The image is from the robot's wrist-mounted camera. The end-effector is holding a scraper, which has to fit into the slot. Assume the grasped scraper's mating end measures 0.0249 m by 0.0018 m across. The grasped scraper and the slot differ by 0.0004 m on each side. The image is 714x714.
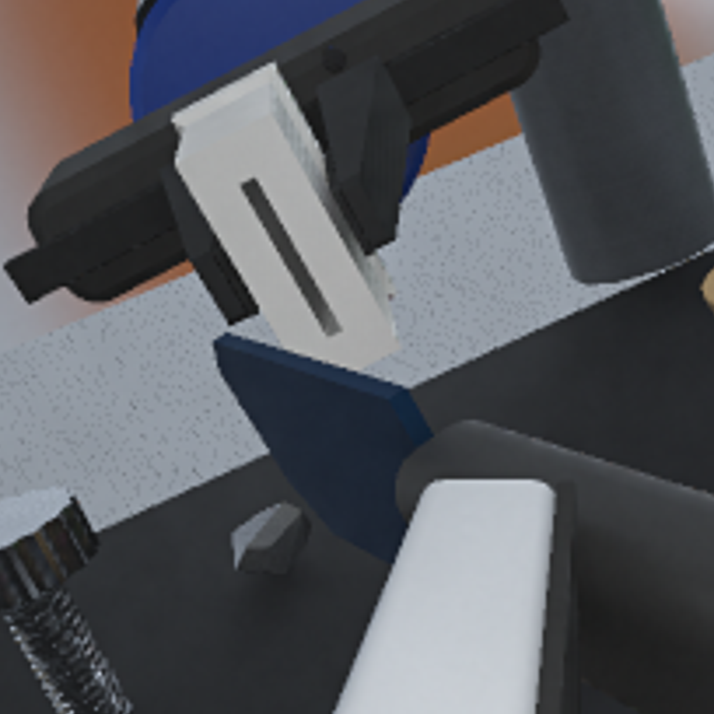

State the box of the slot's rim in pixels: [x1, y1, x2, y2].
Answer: [239, 176, 343, 338]

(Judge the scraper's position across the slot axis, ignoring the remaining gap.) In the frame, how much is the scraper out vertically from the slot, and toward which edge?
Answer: 2.4 mm, toward the bottom edge

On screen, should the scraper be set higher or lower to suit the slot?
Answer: higher

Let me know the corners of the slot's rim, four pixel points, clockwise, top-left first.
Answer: (239, 185), (255, 176), (343, 330), (327, 338)

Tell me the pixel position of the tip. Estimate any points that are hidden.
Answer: (257, 426)

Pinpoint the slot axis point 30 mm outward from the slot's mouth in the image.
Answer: (295, 311)

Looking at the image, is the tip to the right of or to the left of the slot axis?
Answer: left

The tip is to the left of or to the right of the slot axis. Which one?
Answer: left

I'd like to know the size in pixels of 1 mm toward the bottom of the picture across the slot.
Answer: 6.8

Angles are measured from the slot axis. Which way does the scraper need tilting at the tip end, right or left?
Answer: Right

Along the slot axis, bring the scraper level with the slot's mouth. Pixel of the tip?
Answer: (259, 277)

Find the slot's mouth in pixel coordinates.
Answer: (292, 259)

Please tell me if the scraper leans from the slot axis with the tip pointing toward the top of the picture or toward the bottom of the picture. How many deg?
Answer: down, 8°

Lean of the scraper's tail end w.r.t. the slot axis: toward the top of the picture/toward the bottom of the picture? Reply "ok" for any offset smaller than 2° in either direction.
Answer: up

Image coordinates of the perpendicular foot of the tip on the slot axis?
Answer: (301, 402)

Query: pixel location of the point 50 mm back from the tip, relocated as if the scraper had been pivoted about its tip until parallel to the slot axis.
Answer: (255, 615)
